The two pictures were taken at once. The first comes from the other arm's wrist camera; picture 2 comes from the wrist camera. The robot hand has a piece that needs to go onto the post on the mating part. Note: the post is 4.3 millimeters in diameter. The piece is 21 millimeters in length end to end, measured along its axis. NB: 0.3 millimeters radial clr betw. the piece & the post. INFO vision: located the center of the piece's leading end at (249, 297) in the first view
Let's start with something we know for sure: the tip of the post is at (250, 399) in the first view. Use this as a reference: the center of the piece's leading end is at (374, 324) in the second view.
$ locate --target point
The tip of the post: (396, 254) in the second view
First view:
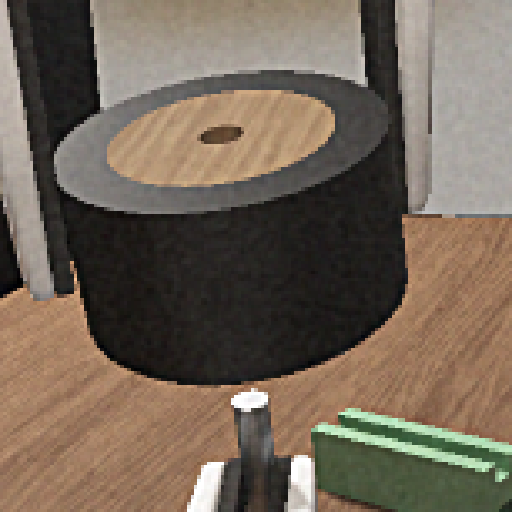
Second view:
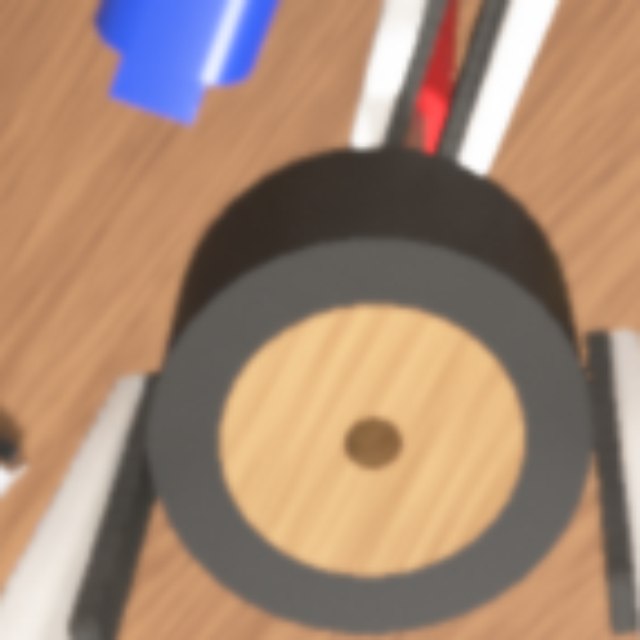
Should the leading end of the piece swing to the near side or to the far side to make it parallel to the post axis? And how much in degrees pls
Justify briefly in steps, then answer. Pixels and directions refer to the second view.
If it were straight, the piece would be seen about 31° from end-on
It's seen about 28° from end-on
Its tail end leans 31 - 28 = 3° to the near side, so its leading end points to the far side
Answer: Near side, 3°
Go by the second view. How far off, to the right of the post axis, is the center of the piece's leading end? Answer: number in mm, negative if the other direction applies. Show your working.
Leading end at (374, 324), post at (396, 254)
Gap along the axis ≈ 13.1 mm
Pushed straight on, it lands at (382, 256)
Its miss has a component of 13.4 px left
Scale that way ≈ 9.99 px/mm
Offset = 13.4 / 9.99 = 1.3 mm
Answer: -1.3
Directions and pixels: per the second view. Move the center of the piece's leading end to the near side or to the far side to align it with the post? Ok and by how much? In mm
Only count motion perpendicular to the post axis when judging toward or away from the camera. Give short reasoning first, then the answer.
The second view: leading end at (374, 324), post at (396, 254)
The first view: leading end at (249, 297), post at (250, 399)
Let g be the gap along the axis, d the offset away from the second view's camera, and s the offset to the right in the second view
s ≈ -1.3 mm
In the second view it looks 6.7 mm out along the axis: 0.49 g + 0.87 d + 0.01 s = 6.7
In the first view it looks 11.5 mm out along the axis: 0.87 g + 0.5 d - 0.02 s = 11.5
Solving: g = 12.9 mm, d = 0.4 mm
Answer: Near side, 0.4 mm
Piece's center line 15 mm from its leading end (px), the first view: (229, 181)
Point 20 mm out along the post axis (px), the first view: (231, 245)
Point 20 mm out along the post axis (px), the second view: (385, 363)
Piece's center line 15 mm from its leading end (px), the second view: (373, 407)
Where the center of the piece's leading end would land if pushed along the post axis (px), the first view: (261, 396)
